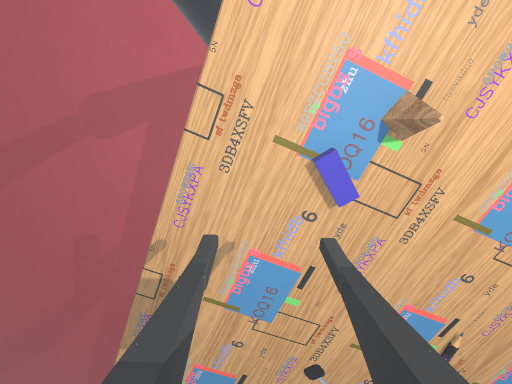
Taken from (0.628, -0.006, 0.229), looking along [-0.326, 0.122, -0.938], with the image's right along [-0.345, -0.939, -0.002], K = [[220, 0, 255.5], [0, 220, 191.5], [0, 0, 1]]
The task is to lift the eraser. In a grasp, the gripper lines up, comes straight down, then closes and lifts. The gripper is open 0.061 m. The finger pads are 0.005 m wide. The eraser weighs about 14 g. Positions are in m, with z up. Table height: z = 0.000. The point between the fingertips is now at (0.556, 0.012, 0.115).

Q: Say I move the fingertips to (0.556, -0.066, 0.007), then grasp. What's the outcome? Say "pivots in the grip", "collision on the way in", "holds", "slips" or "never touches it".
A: holds
